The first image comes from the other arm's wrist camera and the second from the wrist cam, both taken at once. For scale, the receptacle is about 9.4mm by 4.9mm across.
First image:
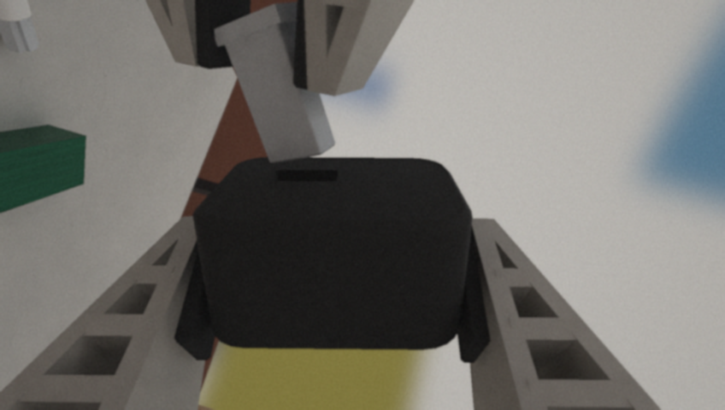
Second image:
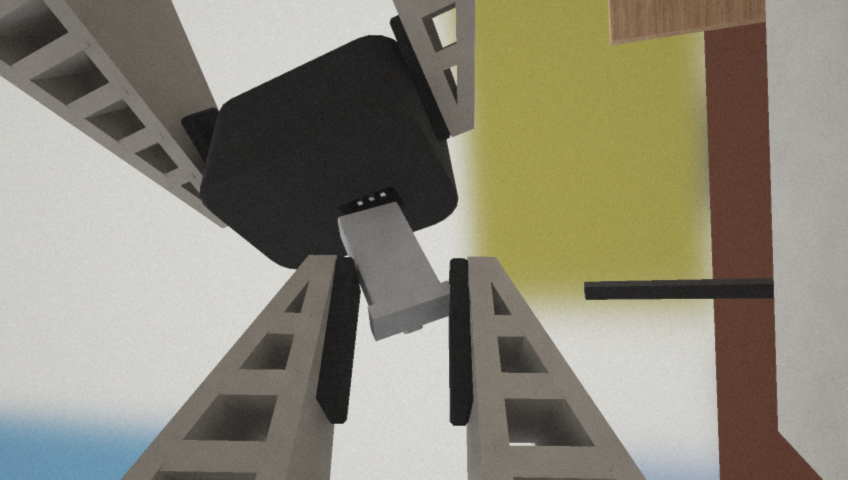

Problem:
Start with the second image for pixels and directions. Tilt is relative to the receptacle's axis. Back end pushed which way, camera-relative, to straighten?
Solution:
Away from the camera.

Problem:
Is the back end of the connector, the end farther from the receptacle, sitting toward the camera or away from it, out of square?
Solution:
Toward the camera

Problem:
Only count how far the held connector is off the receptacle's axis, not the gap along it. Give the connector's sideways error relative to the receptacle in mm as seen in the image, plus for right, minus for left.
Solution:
-0.6 mm

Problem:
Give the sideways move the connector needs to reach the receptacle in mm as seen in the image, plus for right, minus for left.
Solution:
+0.6 mm

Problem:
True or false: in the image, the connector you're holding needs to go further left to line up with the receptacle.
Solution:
False

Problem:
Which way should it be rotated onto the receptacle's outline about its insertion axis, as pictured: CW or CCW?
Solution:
CCW

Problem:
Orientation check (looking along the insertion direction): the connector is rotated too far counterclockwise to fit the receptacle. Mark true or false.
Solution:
False

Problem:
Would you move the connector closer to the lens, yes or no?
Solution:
No

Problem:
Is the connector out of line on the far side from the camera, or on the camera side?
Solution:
On the camera side, 1.2 mm.

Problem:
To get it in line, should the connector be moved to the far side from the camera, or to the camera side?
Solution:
To the far side from the camera, 1.2 mm.

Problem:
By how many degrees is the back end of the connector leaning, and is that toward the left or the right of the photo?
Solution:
16°, toward the right.
